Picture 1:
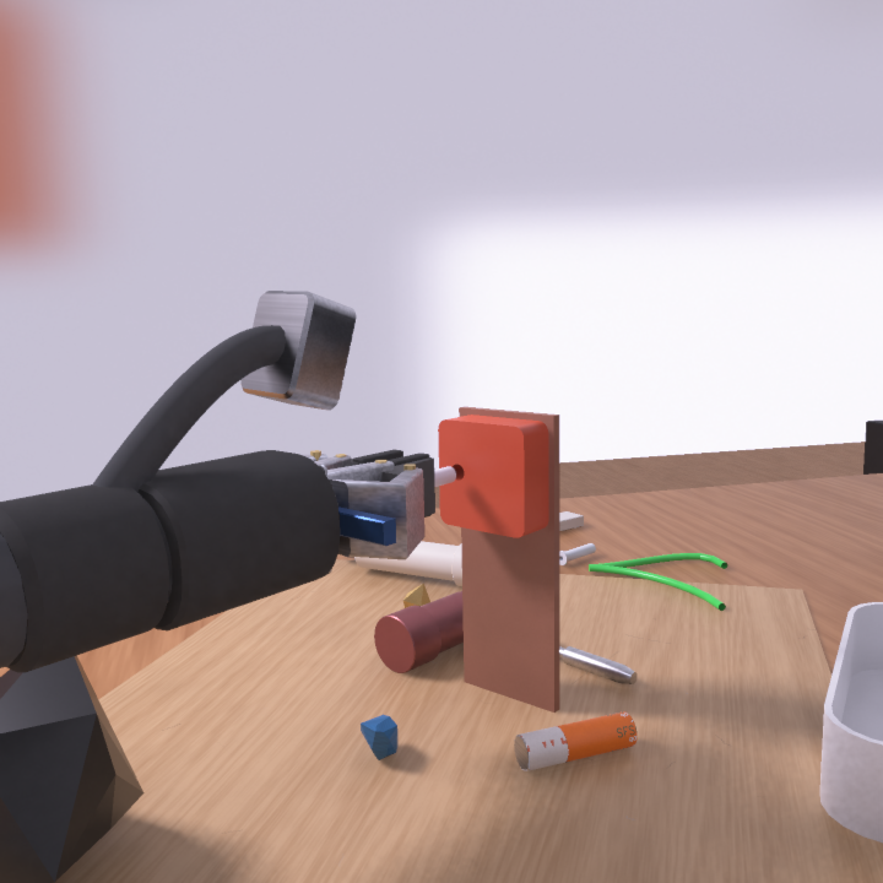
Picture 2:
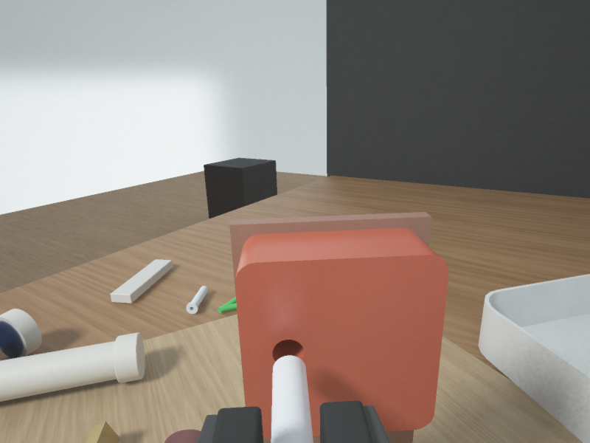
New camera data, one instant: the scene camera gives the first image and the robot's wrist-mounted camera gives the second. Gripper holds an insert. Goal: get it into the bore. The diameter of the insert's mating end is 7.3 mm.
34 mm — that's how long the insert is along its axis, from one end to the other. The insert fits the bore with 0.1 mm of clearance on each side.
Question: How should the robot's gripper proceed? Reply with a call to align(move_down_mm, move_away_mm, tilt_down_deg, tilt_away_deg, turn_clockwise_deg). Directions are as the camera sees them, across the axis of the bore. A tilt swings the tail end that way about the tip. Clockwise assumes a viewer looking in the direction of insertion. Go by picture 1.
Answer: align(-0.1, 0.0, 0, 0, 0)
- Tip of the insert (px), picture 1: [449, 474]
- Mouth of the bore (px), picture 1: [457, 472]
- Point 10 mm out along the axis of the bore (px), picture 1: [443, 476]
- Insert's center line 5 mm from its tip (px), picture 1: [442, 476]
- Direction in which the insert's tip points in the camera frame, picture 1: [0.65, -0.14, 0.75]
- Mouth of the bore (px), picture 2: [288, 353]
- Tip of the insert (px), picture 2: [289, 369]
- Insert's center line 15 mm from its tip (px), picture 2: [291, 425]
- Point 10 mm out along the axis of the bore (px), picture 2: [289, 383]
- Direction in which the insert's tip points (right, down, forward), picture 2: [-0.04, -0.30, 0.95]
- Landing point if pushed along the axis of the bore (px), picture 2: [288, 353]
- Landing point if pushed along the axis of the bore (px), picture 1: [457, 472]
